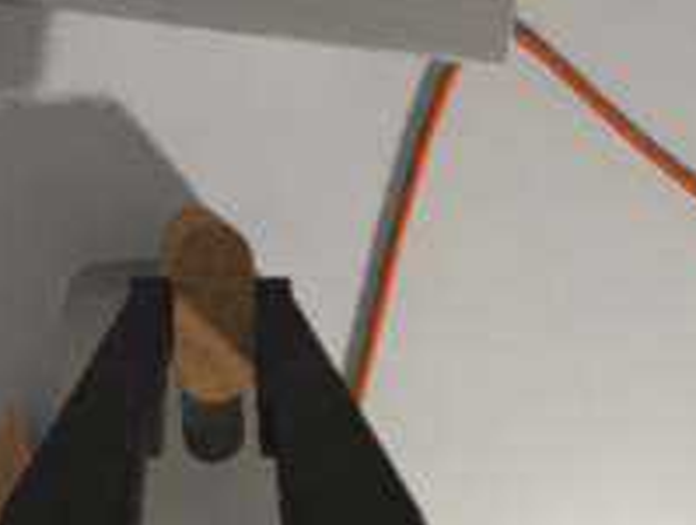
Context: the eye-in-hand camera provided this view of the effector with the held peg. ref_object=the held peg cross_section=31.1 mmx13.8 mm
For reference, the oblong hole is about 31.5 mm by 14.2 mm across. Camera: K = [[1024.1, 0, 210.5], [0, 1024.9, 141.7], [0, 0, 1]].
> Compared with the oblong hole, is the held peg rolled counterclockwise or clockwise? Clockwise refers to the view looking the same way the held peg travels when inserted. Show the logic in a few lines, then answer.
Across its leading end, its midline runs from x=161, y=277 to x=225, y=276
Matched to the oblong hole, that would run from x=161, y=279 to x=225, y=274
So it's rolled about 4° clockwise
So: clockwise
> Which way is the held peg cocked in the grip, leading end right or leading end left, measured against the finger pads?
left
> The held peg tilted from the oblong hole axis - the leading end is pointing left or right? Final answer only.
left
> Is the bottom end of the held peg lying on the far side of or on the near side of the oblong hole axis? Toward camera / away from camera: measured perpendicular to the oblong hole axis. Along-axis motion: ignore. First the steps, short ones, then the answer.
Leading end at x=193, y=276, oblong hole at x=211, y=397
Gap along the axis ≈ 6.1 mm
Pushed straight in, it lands at x=191, y=269
Its miss has a component of 129.0 px to the near side
Scale that way ≈ 4.3 px/mm
Offset = 129.0 / 4.3 = 30.0 mm
So: near side
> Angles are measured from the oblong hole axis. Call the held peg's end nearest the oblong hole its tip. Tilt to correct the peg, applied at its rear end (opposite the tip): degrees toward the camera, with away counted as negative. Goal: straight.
-7°
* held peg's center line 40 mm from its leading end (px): x=213, y=310
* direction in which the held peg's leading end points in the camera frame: [-0.10, -0.02, 0.99]
